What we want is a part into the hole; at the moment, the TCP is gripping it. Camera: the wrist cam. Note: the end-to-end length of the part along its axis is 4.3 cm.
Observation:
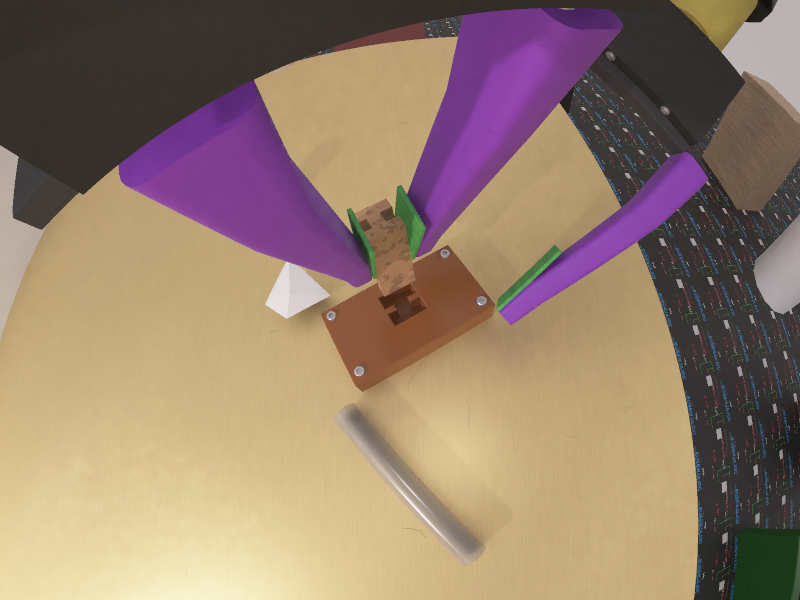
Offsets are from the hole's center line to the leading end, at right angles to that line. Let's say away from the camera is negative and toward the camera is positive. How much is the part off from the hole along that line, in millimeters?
-5.3 mm
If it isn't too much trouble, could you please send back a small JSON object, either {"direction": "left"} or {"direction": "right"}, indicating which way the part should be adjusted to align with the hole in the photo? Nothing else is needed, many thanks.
{"direction": "right"}
